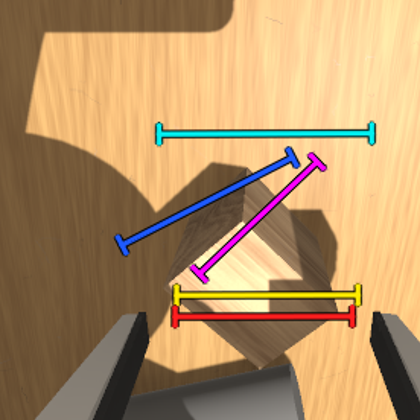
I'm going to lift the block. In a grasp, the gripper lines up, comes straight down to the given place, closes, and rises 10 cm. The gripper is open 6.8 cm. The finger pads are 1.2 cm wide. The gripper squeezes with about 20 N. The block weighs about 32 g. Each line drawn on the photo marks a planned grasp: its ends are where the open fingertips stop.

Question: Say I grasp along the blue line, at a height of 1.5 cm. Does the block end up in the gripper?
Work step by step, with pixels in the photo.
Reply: Open fingertips: (121, 245) and (292, 157)
Way in: clear.
The fingers overlap it by 2.8 cm from their tips.
They meet a corner or a slope.
That's too steep for friction to hold.
Answer: No
